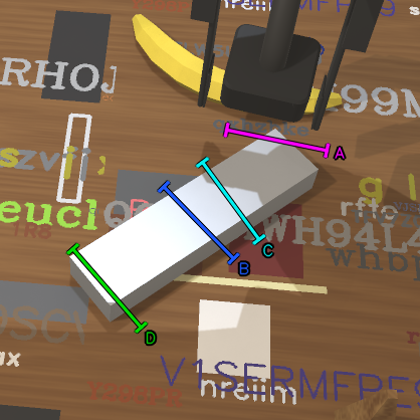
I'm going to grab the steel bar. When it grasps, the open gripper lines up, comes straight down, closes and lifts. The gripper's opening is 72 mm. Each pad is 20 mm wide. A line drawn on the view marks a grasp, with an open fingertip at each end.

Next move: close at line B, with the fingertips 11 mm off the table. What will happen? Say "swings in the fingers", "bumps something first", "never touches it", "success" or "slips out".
success
